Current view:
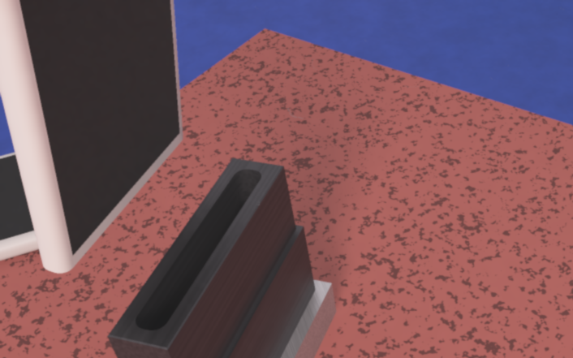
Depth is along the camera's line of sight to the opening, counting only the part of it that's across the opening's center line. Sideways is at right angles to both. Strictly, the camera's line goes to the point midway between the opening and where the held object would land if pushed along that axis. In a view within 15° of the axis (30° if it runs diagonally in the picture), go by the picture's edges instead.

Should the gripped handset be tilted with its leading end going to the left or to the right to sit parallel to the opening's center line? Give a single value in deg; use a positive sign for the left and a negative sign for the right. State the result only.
-9
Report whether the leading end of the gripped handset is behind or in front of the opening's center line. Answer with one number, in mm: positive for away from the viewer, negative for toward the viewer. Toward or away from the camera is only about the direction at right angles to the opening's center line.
22.2
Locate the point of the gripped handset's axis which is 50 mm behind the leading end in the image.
(99, 60)
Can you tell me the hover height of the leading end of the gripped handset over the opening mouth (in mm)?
8.8 mm
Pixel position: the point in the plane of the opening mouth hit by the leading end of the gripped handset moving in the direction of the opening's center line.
(127, 218)
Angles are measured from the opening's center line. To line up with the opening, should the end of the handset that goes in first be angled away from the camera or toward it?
toward
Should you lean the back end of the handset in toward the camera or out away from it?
away
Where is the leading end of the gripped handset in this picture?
(119, 197)
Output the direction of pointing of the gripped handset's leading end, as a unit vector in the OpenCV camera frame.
[-0.11, 0.70, 0.71]
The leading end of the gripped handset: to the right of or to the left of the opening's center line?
left
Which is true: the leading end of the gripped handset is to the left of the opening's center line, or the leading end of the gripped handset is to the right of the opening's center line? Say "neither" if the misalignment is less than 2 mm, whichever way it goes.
left
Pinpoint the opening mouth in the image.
(203, 242)
